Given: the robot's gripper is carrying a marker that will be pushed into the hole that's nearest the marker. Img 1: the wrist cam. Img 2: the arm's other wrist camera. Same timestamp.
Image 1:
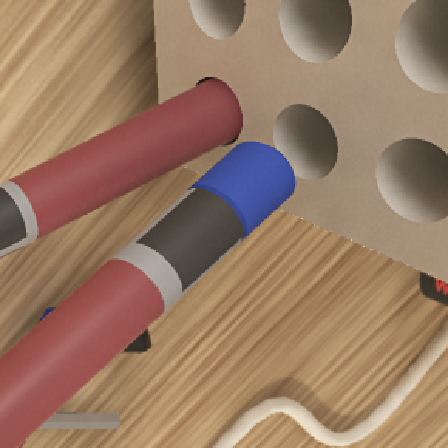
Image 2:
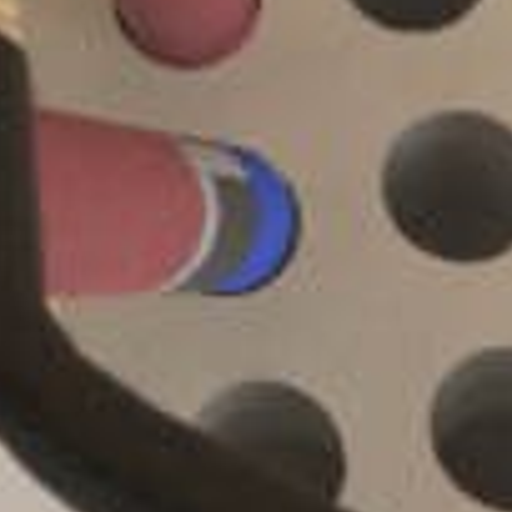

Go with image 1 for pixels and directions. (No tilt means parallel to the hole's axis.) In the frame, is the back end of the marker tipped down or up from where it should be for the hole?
down
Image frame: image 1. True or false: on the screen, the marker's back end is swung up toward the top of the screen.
False
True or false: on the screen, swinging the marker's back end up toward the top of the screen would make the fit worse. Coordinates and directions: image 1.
False
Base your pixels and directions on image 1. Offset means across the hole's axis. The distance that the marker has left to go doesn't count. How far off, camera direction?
1.8 mm too close to the camera.
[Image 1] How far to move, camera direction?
1.8 mm away from the camera.
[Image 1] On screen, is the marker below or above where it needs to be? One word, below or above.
below
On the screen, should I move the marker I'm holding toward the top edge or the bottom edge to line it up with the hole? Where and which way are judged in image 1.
top
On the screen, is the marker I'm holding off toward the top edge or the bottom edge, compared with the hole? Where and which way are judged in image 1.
bottom
